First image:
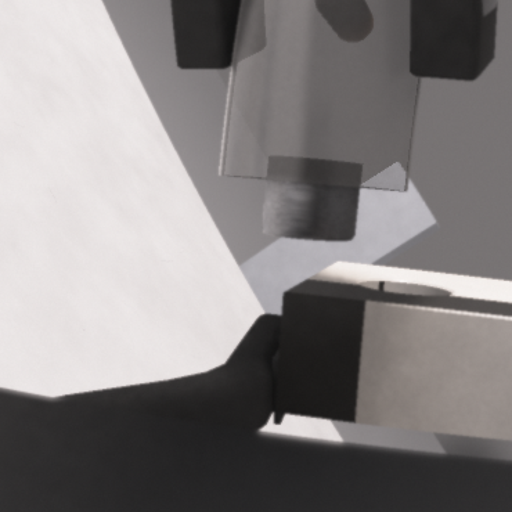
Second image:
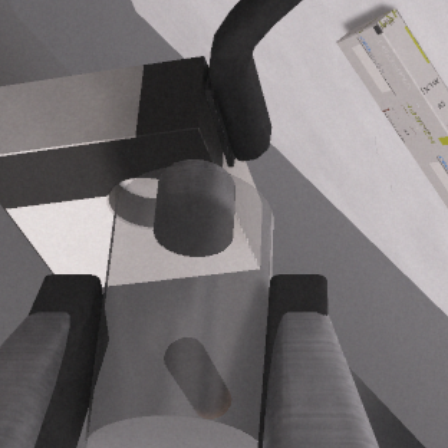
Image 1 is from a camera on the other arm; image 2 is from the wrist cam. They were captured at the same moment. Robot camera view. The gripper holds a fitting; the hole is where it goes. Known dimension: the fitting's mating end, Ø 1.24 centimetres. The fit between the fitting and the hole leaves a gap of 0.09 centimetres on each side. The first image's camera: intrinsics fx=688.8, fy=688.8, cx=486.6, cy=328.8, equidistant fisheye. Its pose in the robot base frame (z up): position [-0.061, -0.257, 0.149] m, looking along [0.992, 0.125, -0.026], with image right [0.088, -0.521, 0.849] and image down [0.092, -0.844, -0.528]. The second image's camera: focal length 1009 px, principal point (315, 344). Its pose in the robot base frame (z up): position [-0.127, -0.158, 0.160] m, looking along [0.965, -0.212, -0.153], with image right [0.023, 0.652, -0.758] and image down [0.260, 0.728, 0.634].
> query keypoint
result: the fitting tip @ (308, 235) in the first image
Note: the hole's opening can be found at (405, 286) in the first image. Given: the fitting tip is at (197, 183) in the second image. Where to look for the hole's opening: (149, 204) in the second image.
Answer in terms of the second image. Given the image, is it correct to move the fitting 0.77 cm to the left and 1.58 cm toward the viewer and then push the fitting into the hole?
Not yet. That move goes the wrong way. Move the fitting 0.77 cm to the left and 1.58 cm away from the viewer. Then guide it straight in.
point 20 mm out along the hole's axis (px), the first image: (421, 151)
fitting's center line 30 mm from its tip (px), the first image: (335, 11)
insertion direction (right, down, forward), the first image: [-0.13, 0.98, 0.18]
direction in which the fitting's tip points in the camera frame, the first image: [-0.12, 0.97, 0.19]
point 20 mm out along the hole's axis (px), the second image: (139, 300)
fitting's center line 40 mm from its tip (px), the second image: (180, 404)
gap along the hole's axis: 0.68 cm
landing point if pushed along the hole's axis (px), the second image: (199, 151)
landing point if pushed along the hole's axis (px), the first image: (303, 287)
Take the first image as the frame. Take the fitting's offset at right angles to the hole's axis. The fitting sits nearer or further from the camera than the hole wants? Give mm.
Nearer, 10.1 mm.
